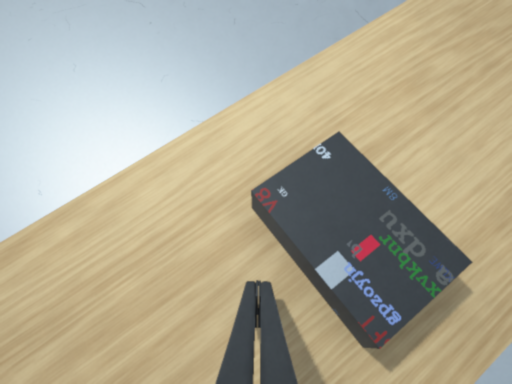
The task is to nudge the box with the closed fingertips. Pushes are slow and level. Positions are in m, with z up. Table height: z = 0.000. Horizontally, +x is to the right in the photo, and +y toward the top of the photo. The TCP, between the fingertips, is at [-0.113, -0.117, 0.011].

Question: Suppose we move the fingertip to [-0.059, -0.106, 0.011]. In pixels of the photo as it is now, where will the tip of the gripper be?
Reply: [358, 274]

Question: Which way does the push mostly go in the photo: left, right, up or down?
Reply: right

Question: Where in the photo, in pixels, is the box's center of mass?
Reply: [349, 232]

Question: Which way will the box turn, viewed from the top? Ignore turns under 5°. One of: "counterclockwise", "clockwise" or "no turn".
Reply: counterclockwise

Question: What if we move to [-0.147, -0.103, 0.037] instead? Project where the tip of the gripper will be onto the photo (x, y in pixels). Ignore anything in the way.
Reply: [188, 258]
